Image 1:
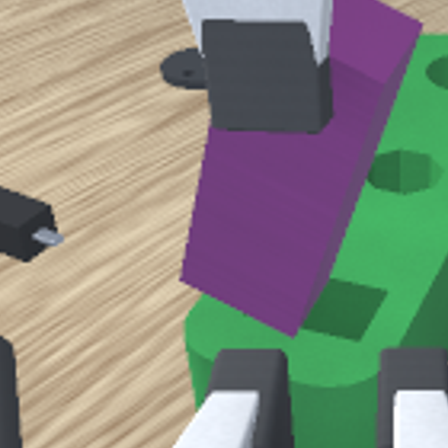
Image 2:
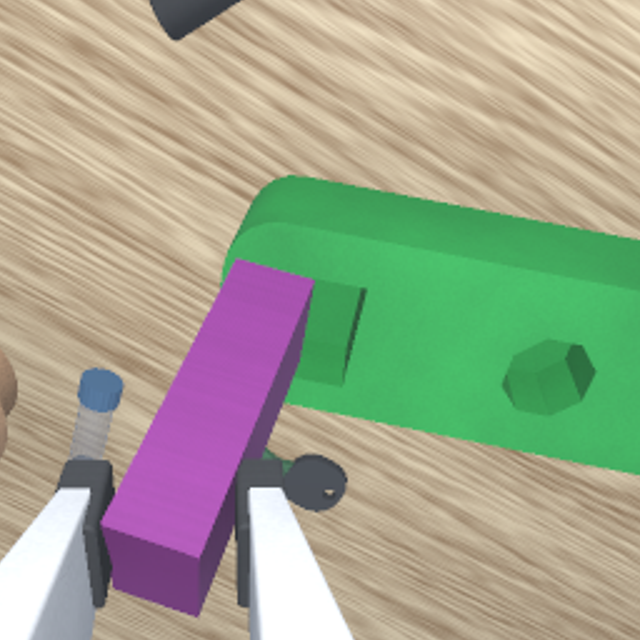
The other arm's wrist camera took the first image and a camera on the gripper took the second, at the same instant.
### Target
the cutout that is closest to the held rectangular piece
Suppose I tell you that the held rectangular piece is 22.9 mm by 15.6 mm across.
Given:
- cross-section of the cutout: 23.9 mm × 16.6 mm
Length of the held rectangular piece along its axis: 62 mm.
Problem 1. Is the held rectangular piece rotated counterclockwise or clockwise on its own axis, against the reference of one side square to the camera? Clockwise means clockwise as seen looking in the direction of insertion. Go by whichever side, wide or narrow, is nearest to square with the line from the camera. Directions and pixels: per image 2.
counterclockwise

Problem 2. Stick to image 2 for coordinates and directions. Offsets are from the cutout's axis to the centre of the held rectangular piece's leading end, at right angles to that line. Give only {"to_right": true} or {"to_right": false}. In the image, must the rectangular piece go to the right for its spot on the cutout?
{"to_right": true}

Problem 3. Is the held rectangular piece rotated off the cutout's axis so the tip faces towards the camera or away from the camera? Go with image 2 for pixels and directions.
towards

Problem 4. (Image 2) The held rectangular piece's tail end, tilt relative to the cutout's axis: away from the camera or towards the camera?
away

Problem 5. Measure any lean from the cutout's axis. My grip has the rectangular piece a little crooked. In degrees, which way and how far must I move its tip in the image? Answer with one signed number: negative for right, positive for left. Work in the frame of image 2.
6.7°

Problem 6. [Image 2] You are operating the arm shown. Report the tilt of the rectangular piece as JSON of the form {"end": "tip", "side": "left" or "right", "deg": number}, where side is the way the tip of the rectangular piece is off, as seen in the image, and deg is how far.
{"end": "tip", "side": "right", "deg": 6.7}

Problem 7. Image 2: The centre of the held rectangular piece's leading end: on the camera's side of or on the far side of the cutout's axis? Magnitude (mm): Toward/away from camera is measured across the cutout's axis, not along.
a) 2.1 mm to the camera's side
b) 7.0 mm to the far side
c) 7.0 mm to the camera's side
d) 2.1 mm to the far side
c

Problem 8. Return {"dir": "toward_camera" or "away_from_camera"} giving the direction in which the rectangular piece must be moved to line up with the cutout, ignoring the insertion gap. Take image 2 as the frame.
{"dir": "away_from_camera"}
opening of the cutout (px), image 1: [317, 302]
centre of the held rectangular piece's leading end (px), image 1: [255, 281]
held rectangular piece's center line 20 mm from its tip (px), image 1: [275, 209]
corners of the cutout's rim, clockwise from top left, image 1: [278, 266], [389, 290], [359, 342], [243, 314]
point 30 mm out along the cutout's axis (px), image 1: [309, 169]
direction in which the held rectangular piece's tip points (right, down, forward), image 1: [-0.30, 0.52, 0.80]
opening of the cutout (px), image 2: [316, 332]
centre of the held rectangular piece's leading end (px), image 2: [269, 313]
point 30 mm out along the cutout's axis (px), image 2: [304, 403]
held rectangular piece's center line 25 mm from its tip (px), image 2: [228, 404]
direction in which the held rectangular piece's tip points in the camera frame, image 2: [0.32, -0.79, 0.52]
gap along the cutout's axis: 10.8 mm
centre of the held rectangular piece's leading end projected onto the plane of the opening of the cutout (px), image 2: [276, 292]
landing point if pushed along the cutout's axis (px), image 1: [260, 326]
